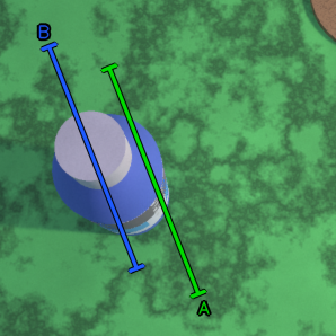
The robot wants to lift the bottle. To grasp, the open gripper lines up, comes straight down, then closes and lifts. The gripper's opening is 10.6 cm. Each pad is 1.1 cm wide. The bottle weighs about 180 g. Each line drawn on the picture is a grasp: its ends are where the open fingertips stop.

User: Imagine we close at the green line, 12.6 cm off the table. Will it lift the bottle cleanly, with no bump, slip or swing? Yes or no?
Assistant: No
